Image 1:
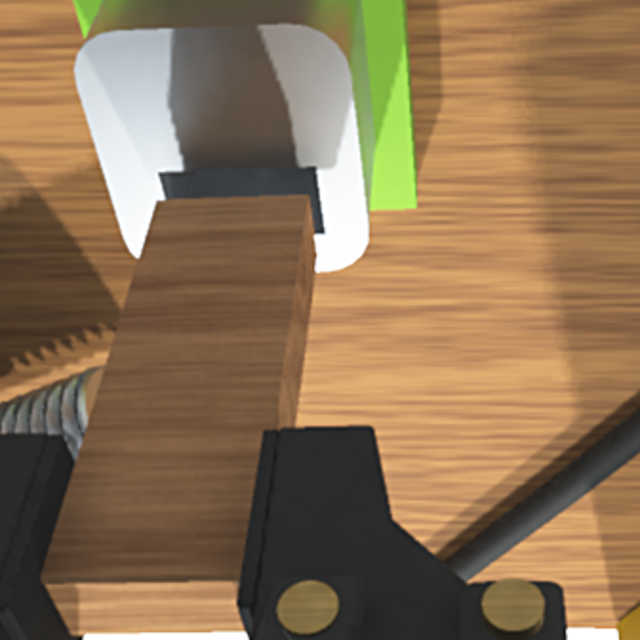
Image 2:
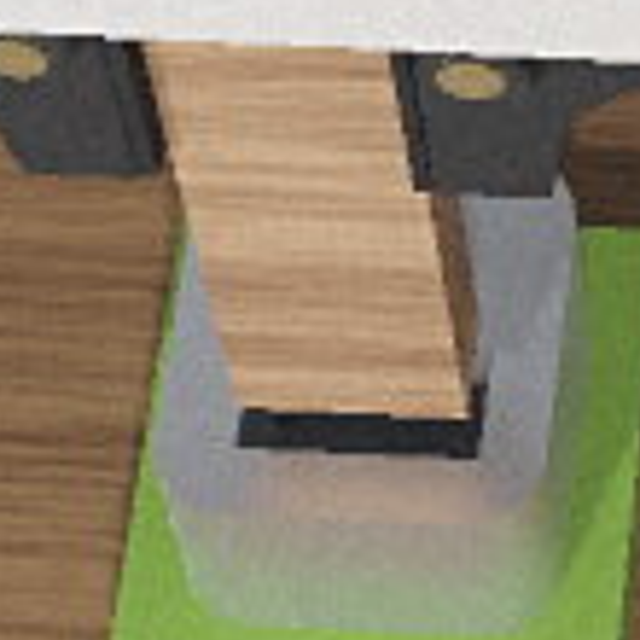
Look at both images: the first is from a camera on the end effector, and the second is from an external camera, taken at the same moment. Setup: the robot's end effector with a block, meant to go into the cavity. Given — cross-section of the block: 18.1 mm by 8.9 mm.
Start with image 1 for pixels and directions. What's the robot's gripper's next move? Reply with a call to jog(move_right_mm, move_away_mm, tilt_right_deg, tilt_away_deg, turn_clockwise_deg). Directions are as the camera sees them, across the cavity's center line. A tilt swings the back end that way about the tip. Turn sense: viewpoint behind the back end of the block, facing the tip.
jog(0.0, 0.3, 0, 0, 0)
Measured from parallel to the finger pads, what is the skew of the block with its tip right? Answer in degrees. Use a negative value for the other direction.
0
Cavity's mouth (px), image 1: x=243, y=204
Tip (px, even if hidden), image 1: x=239, y=225
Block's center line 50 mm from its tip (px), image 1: x=164, y=572
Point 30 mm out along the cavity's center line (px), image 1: x=206, y=376
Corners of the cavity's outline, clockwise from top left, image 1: x=157, y=171, x=316, y=166, x=326, y=234, x=175, y=239
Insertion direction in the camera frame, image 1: [0.02, -0.73, 0.69]
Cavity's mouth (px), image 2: x=364, y=397
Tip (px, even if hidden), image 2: x=360, y=365
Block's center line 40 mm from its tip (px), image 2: x=301, y=95
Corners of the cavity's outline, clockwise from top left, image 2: x=252, y=335, x=493, y=346, x=478, y=459, x=234, y=447
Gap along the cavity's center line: 4.7 mm
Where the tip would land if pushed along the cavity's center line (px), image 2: x=366, y=394
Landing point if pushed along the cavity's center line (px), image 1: x=244, y=202
